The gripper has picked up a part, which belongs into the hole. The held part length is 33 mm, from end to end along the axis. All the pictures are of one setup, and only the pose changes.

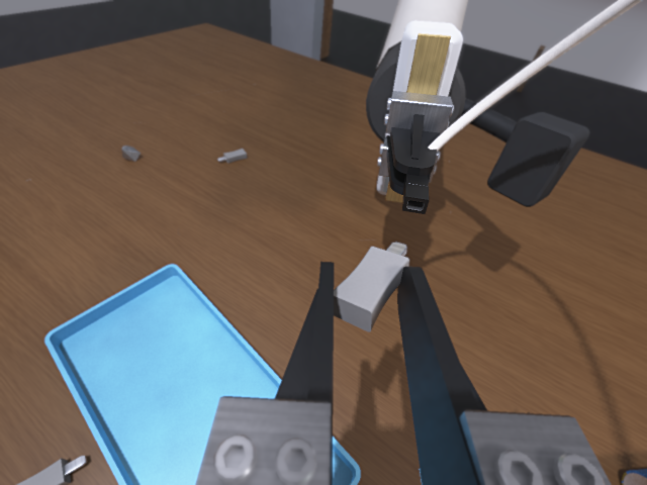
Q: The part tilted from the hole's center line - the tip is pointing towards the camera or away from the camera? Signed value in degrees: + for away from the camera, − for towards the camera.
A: 4.7
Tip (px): [400, 245]

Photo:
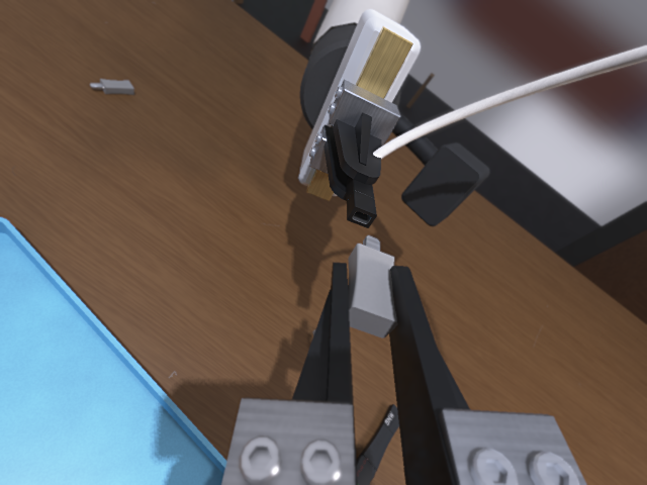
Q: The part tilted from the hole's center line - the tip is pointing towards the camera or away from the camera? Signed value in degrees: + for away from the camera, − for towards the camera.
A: 2.2
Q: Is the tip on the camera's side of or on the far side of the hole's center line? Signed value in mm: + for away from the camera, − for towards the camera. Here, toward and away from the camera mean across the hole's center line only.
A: 1.4
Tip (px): [371, 239]

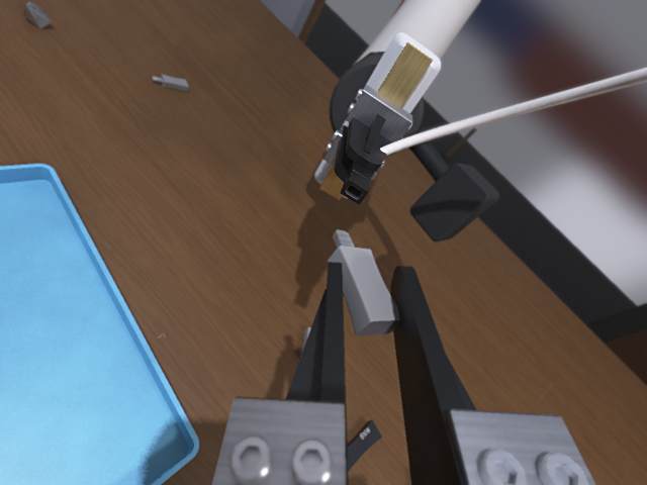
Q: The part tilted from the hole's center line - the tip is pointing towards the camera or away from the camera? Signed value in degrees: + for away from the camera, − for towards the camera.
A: -12.6
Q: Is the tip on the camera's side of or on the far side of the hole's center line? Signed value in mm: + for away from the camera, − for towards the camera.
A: 2.8
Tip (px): [339, 232]

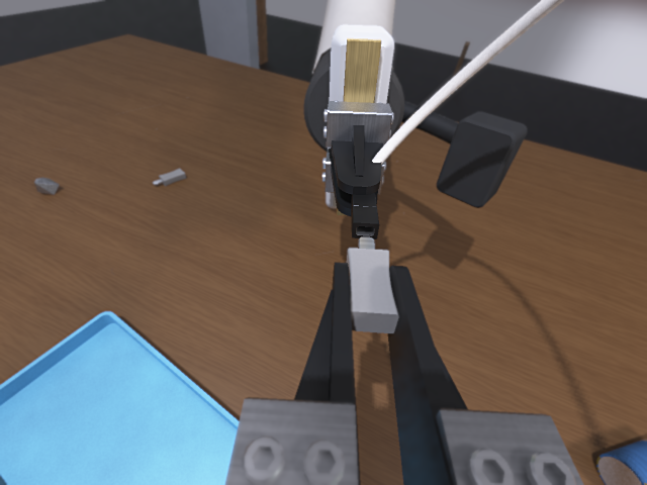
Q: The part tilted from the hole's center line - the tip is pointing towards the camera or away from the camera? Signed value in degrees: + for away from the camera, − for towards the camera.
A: 0.0
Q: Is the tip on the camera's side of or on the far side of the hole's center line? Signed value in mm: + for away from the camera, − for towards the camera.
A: 0.0
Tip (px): [366, 239]

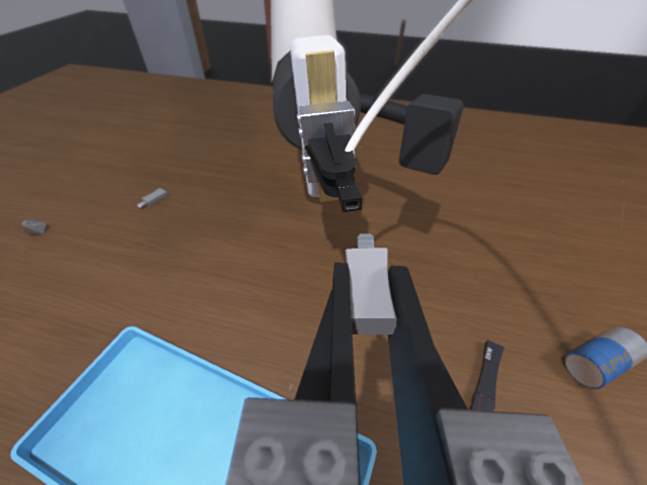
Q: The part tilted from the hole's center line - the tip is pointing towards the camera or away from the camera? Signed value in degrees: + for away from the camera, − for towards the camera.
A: -1.0
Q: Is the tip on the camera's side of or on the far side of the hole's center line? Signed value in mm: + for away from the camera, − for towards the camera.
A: -11.9
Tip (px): [365, 236]

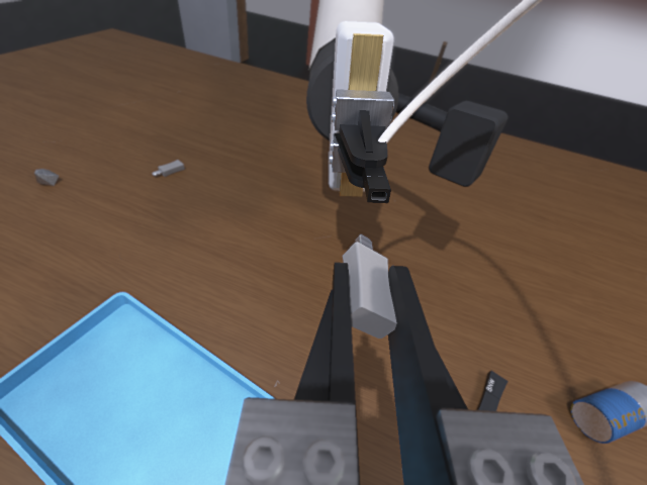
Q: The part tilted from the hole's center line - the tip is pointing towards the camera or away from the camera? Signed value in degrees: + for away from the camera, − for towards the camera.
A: -0.6
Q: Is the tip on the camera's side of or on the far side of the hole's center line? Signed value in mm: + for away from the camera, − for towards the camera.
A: -3.3
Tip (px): [363, 238]
